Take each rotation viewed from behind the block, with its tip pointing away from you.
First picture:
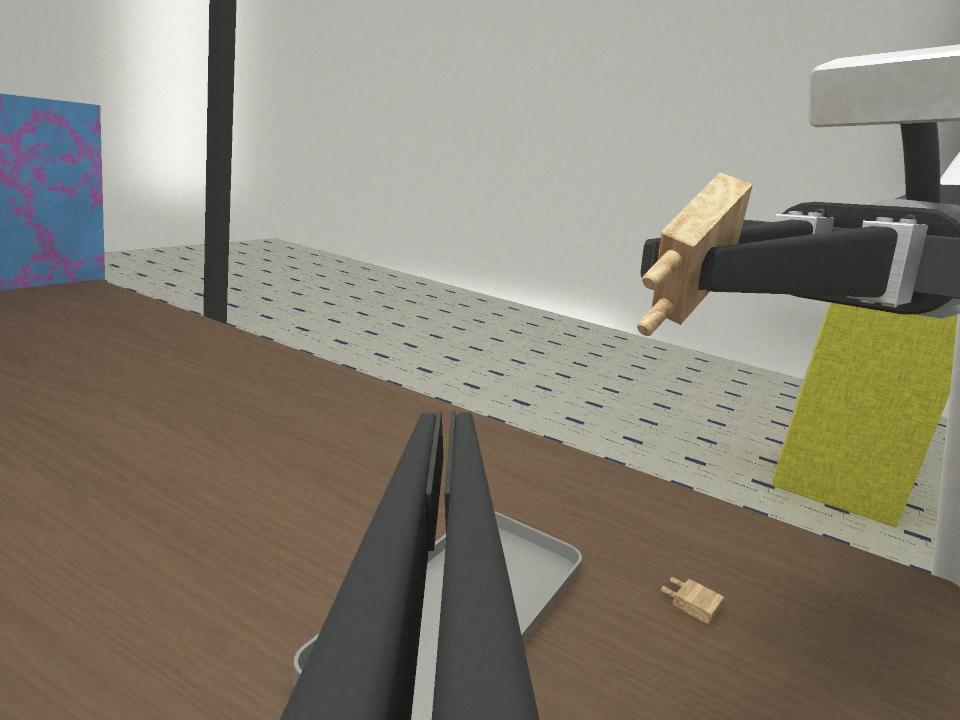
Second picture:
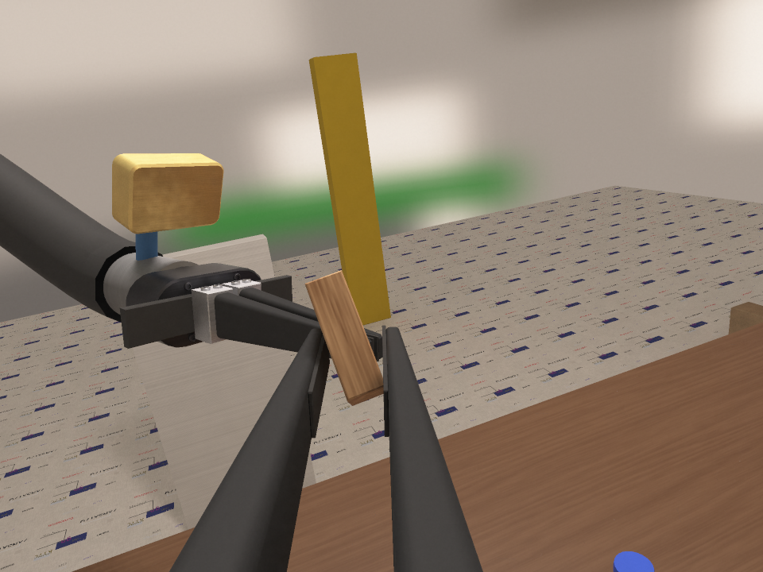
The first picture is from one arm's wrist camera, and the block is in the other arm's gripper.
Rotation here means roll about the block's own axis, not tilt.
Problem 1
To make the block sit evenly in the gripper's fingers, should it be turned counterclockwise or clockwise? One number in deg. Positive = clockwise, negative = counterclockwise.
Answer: 20
